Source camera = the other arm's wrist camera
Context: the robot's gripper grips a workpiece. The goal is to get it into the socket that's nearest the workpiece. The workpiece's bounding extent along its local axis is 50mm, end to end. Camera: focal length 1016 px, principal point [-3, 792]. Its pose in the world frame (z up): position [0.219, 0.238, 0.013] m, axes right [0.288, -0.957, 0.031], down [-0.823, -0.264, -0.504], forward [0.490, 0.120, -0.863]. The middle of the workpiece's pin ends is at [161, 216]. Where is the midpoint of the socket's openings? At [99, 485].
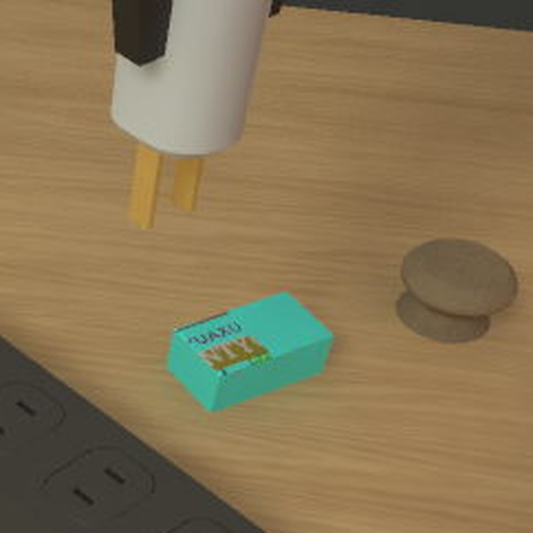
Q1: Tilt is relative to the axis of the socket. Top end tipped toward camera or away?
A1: away
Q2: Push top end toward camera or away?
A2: toward
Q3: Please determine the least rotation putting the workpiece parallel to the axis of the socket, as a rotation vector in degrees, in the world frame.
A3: [1, -2, 0]
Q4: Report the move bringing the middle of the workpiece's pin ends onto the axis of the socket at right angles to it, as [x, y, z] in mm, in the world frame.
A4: [-2.1, 4.2, 0.0]
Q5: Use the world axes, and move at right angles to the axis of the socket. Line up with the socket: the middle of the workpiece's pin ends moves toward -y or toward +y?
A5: +y
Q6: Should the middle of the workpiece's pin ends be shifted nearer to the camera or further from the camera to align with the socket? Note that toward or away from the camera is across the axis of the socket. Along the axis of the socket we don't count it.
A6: nearer
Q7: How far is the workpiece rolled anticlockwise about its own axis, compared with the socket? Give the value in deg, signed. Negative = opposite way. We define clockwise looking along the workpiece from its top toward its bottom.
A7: -4
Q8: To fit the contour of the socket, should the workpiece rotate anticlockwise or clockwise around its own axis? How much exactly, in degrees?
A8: anticlockwise, 4°
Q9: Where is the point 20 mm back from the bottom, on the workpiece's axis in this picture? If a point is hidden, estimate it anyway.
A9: [177, 117]
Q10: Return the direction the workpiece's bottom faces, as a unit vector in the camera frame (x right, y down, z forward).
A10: [-0.03, 0.54, 0.84]
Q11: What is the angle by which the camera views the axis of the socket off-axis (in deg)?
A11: 48°
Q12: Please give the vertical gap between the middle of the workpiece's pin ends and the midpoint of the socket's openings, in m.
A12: 0.0776 m
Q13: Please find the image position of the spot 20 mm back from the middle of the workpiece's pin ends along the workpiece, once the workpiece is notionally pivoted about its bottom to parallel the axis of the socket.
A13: [178, 119]
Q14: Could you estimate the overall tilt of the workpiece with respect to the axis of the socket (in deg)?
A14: 2°
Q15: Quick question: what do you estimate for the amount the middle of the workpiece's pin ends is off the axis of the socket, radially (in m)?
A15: 0.0047 m
